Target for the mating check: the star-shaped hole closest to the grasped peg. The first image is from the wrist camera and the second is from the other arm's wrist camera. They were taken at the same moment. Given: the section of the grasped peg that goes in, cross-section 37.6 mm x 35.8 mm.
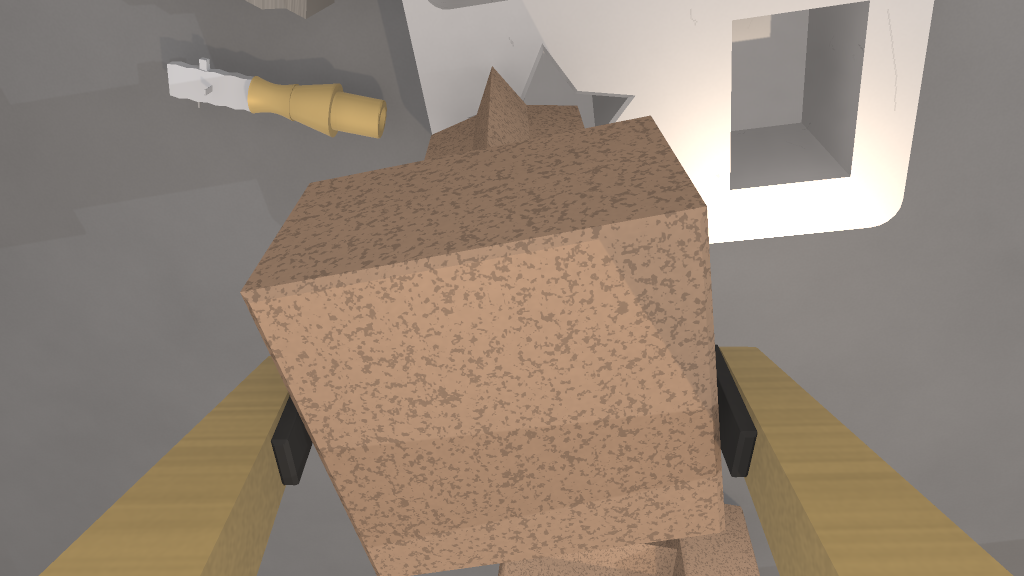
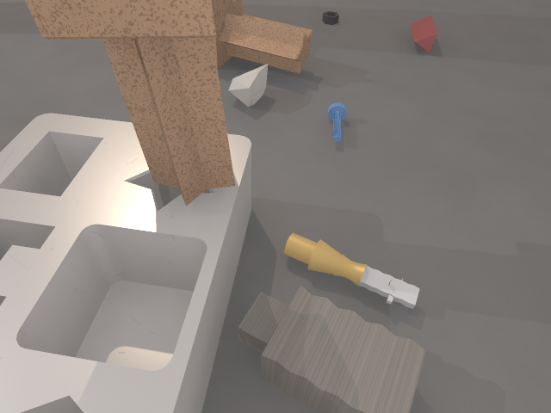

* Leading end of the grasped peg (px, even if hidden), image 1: (508,141)
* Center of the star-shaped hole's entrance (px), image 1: (553,133)
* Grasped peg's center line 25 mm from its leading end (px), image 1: (509,178)
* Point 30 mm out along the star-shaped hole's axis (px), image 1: (550,178)
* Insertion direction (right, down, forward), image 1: [0.07, -0.53, 0.85]
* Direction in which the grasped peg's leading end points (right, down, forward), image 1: [-0.01, -0.52, 0.86]
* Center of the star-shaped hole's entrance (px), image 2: (173,176)
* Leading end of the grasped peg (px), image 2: (197,176)
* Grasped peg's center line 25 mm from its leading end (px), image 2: (186,132)
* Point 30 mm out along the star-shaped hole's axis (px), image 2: (162,122)
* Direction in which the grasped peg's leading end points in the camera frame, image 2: [0.06, 0.70, 0.72]
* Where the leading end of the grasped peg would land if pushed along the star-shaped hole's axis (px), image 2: (198,179)
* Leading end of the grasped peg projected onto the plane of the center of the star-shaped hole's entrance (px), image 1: (508,139)
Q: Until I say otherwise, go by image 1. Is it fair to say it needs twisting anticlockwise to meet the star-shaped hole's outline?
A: No
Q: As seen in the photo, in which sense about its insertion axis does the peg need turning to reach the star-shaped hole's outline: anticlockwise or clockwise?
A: clockwise
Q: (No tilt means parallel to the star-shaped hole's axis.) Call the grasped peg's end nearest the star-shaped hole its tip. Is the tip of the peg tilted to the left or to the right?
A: The tip is tilted to the left.
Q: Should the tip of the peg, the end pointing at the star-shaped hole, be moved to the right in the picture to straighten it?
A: Yes
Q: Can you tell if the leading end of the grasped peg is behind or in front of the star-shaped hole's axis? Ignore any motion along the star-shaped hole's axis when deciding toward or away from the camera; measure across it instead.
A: Behind
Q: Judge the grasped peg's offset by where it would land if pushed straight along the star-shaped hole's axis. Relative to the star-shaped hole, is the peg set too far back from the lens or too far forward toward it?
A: Too far back from the lens, 3.4 mm.
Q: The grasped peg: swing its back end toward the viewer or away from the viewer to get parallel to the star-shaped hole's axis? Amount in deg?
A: 1 degree away
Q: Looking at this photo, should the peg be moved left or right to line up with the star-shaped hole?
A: It should be moved right.
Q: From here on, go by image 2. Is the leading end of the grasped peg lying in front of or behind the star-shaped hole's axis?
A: In front
